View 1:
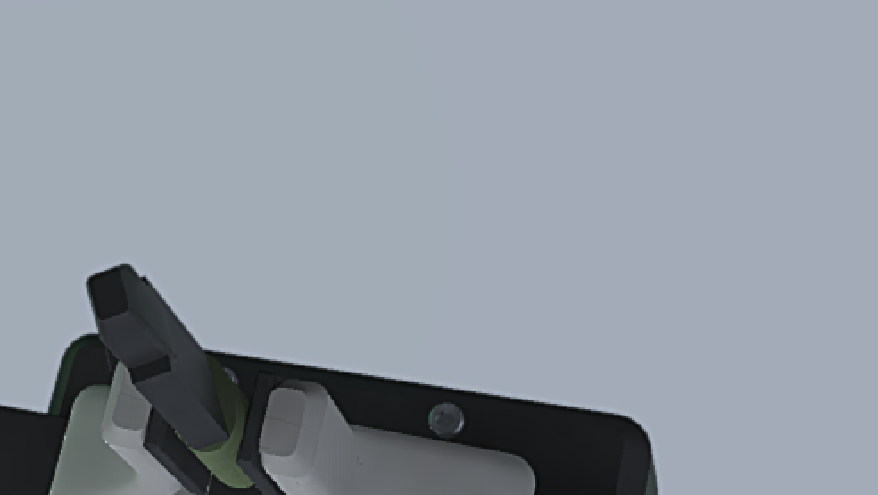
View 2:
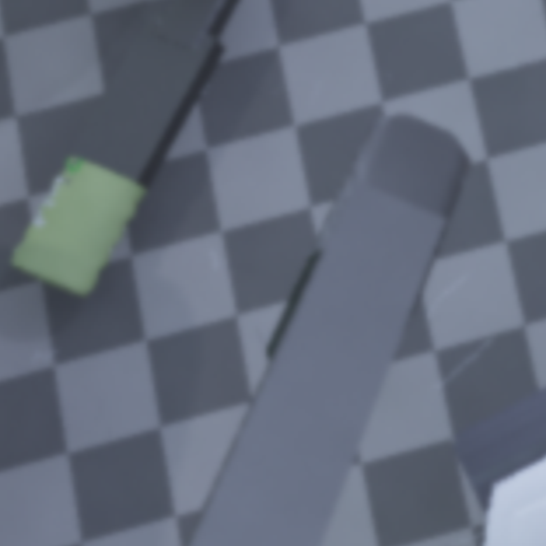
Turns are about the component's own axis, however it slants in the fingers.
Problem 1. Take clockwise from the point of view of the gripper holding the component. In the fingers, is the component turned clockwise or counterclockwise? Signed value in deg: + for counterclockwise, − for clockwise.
-29
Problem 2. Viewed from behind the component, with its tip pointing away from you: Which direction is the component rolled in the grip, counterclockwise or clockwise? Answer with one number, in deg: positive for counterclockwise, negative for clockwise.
-29
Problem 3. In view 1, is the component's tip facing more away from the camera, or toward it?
Toward
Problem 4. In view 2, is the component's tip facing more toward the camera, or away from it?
Away
